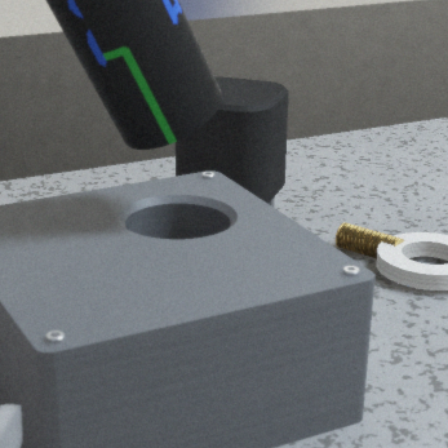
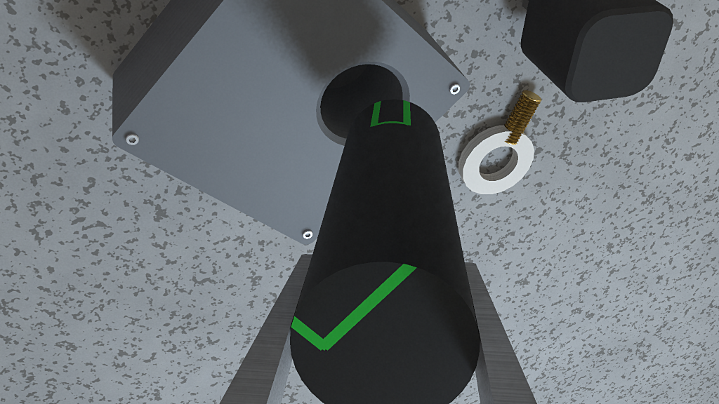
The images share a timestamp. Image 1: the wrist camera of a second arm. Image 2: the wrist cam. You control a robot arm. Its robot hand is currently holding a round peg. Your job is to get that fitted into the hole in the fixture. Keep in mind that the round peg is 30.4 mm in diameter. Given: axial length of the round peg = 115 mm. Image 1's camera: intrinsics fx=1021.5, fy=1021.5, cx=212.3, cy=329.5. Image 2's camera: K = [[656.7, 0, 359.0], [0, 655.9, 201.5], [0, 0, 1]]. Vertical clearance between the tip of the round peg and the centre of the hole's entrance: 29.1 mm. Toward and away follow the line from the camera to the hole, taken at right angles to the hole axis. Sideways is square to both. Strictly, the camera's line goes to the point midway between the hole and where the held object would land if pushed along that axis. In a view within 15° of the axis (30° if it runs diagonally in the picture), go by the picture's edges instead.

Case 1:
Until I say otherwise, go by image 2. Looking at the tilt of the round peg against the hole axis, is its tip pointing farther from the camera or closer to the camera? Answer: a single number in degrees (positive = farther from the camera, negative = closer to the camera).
25

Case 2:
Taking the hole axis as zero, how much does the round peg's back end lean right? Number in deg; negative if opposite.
-9

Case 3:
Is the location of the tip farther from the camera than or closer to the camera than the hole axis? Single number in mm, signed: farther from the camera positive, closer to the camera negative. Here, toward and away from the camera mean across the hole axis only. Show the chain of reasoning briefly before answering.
Image 2: tip at (393, 145), hole at (363, 106)
Image 1: tip at (172, 115), hole at (177, 215)
Let g be the gap along the axis, d the offset away from image 2's camera, and s the offset to the right in image 2
s ≈ 2.2 mm
In image 2 it looks 15.8 mm out along the axis: 0.57 g + 0.82 d - 0.01 s = 15.8
In image 1 it looks 27.8 mm out along the axis: 0.93 g + 0.04 d + 0.37 s = 27.8
Solving: g = 29.1 mm, d = -0.9 mm
Final answer: -0.9

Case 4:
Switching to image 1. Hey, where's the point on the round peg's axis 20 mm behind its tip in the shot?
(140, 54)

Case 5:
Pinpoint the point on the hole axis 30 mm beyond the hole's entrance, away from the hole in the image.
(176, 114)

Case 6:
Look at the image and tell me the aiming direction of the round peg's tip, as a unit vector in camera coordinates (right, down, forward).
[0.39, 0.69, 0.60]

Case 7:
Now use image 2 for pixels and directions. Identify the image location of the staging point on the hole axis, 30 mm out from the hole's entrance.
(389, 153)

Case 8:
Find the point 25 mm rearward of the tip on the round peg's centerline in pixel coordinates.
(392, 170)

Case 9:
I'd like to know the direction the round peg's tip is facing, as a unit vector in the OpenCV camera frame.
[0.06, -0.36, 0.93]

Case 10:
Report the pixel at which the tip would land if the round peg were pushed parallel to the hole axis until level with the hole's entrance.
(367, 100)

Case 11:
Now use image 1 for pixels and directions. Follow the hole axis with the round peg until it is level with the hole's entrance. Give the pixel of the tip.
(173, 213)
